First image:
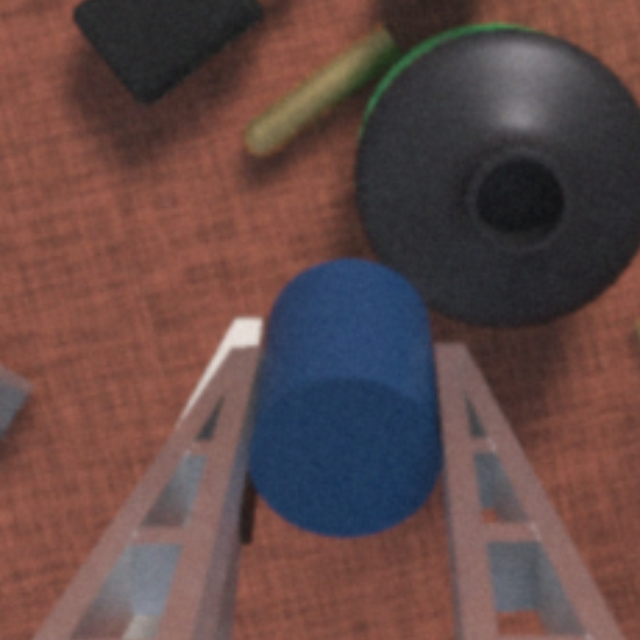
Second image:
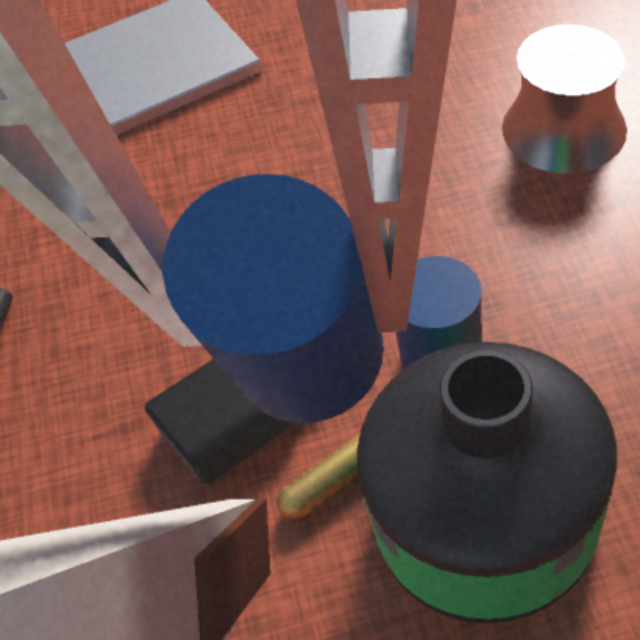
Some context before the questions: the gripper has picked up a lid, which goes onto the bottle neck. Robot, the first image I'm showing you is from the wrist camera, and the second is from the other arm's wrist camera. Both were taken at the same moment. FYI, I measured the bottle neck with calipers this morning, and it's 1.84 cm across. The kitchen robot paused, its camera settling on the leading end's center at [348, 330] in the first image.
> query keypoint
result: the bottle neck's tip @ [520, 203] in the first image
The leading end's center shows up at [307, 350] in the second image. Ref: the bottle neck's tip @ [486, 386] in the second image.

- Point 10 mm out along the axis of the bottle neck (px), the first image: [527, 213]
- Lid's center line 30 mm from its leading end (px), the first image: [345, 458]
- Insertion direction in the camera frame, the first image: [0.00, -0.10, 1.00]
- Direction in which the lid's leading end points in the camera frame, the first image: [-0.01, -0.36, 0.93]
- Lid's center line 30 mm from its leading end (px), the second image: [262, 262]
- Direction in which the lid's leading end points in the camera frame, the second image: [-0.03, 0.24, 0.97]
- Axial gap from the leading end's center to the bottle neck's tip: 33.4 mm
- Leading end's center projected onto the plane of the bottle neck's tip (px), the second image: [341, 453]
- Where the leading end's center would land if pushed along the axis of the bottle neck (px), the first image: [354, 278]

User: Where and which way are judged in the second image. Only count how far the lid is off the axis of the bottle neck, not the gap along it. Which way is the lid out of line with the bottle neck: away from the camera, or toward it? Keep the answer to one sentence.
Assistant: It is out of line toward the camera.

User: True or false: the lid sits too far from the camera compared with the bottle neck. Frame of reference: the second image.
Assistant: False

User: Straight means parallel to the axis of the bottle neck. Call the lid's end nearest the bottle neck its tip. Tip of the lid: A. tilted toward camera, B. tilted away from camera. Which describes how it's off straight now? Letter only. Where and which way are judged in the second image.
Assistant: B

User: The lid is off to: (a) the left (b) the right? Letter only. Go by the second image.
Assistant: a

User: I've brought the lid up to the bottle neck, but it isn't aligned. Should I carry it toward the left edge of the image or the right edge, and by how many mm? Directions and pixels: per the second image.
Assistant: The right edge, 29.5 mm
